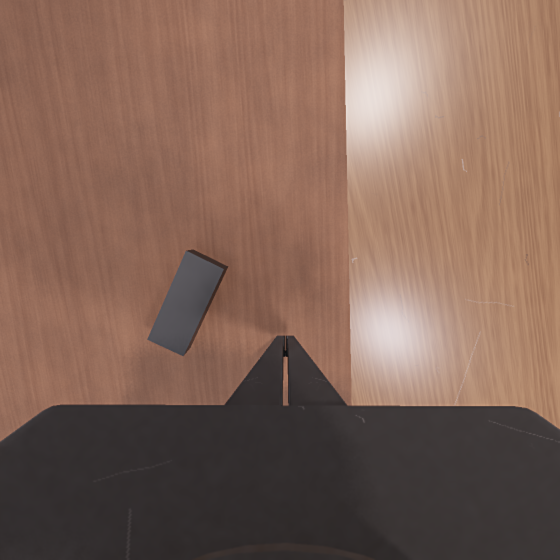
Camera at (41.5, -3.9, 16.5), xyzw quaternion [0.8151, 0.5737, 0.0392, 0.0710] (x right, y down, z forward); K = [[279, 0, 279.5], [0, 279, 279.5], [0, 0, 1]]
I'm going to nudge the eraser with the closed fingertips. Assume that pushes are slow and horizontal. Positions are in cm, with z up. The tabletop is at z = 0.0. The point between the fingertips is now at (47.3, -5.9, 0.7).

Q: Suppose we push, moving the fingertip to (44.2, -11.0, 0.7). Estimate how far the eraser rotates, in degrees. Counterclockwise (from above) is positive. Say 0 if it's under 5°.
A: -25
